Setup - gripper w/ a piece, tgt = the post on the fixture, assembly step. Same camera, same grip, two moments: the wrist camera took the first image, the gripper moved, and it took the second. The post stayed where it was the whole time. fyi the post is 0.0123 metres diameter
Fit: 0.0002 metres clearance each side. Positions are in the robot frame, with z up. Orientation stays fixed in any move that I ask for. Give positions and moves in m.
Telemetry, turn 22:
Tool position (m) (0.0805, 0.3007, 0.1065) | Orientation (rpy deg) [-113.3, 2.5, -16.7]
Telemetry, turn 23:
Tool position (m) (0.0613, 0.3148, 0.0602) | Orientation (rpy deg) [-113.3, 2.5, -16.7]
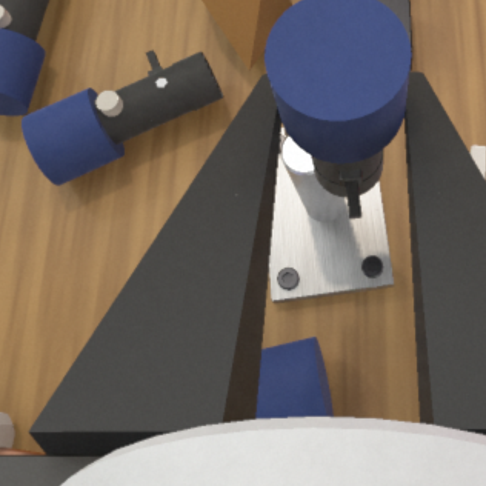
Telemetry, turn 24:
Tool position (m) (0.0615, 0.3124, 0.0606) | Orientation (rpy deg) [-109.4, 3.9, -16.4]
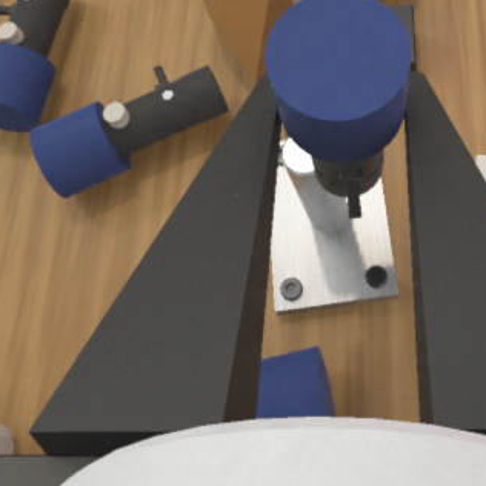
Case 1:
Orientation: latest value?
[-109.4, 3.9, -16.4]
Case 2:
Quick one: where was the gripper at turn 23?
(0.0613, 0.3148, 0.0602)
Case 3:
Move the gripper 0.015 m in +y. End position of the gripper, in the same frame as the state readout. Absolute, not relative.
(0.0615, 0.3274, 0.0606)
